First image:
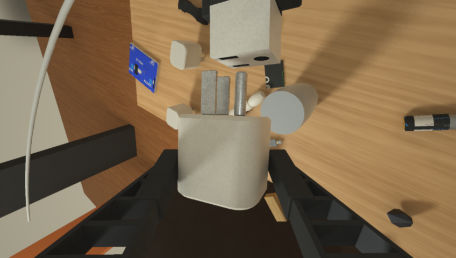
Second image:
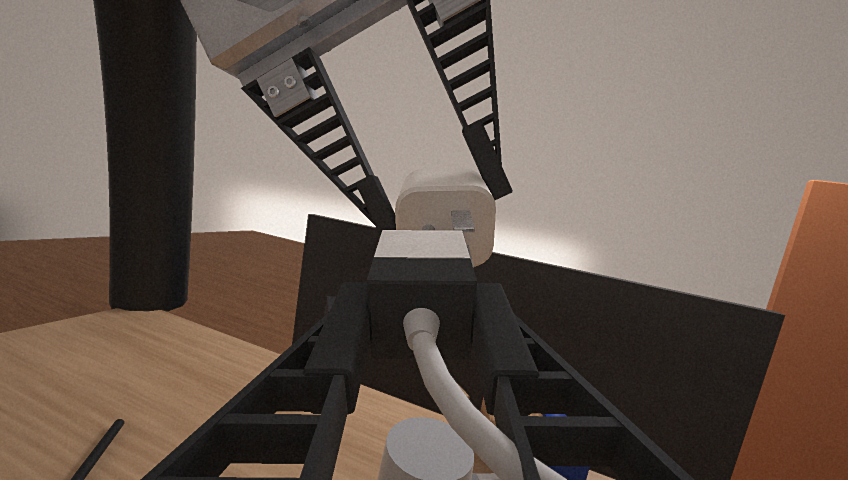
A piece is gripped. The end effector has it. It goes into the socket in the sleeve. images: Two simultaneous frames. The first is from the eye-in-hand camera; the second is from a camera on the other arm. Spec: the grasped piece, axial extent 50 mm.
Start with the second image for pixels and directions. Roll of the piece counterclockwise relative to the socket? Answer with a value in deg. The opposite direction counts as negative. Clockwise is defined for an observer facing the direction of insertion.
-2
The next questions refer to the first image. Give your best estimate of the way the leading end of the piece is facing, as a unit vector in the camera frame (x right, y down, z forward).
[0.04, -0.99, -0.11]
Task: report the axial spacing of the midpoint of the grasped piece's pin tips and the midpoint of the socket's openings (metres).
0.0046 m
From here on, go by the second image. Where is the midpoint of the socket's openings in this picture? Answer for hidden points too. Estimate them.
(422, 262)
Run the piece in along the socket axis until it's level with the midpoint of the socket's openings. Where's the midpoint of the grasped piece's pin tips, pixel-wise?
(447, 256)
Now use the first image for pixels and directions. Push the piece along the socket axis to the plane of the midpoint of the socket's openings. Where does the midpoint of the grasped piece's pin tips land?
(228, 61)
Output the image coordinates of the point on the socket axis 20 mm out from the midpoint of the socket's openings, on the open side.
(246, 110)
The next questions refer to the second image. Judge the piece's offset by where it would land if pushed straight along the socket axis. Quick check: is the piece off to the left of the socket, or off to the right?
It's off to the right.
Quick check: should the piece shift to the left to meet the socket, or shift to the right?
It should shift to the left.
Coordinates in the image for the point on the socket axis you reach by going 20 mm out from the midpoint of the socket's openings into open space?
(422, 237)
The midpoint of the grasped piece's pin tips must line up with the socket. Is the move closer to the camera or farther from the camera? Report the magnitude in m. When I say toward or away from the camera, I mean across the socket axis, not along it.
farther, 0.0013 m
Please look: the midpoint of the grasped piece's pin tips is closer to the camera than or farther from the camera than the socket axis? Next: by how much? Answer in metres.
closer, 0.0013 m
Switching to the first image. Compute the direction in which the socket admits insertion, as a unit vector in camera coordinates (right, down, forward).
[0.00, -0.99, -0.11]
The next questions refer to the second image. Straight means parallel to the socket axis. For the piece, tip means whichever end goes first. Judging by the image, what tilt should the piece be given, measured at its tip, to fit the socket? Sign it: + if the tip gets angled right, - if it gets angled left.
2°
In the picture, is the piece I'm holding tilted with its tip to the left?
Yes
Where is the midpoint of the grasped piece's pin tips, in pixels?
(446, 250)
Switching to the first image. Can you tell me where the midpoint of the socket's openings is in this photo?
(247, 60)
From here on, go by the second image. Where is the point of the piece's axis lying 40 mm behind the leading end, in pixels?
(443, 210)
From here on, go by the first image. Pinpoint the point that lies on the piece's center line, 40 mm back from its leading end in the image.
(224, 167)
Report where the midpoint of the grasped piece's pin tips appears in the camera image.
(228, 73)
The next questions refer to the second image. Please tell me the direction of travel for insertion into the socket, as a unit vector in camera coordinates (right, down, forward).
[0.00, 0.39, -0.92]
